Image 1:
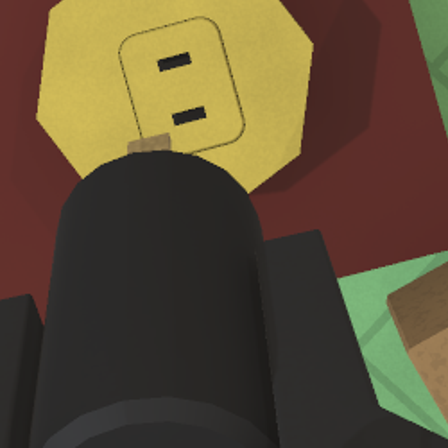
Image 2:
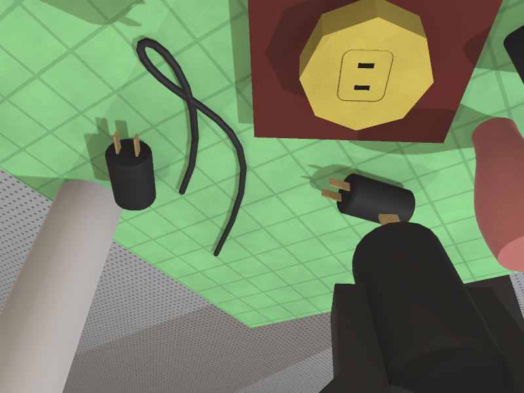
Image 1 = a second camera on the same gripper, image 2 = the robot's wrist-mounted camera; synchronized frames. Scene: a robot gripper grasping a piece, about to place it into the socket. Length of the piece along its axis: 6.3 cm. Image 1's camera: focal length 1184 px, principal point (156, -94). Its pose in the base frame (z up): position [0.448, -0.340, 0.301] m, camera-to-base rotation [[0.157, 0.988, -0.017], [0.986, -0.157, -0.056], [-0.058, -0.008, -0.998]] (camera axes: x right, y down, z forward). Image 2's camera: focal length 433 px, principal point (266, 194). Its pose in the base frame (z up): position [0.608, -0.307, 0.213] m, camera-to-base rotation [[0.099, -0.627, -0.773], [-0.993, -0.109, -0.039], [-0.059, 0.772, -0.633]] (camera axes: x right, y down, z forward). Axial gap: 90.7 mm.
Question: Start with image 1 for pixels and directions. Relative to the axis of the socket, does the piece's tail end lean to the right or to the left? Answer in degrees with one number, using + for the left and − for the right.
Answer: -3.1
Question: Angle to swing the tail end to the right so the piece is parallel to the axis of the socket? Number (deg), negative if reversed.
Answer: -3.1
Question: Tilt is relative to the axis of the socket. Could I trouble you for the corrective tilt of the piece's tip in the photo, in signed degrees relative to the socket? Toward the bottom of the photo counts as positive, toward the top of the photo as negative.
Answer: +20.7°
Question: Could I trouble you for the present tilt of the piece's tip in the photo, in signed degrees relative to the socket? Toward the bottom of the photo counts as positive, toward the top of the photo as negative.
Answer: -20.7°
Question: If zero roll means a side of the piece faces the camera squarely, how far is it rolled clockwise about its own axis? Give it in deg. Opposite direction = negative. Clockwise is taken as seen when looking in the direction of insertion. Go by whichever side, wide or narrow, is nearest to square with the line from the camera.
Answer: -14.7
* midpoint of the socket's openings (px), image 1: (181, 88)
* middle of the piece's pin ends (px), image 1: (160, 175)
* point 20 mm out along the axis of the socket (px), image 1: (178, 102)
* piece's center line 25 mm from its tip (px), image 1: (161, 281)
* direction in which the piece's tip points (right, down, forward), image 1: [0.00, -0.35, 0.94]
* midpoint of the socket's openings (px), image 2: (364, 77)
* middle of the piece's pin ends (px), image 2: (384, 230)
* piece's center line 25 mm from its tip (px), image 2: (402, 277)
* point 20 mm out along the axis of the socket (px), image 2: (367, 103)
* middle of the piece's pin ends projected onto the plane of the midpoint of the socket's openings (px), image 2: (363, 77)
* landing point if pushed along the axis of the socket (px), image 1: (182, 87)
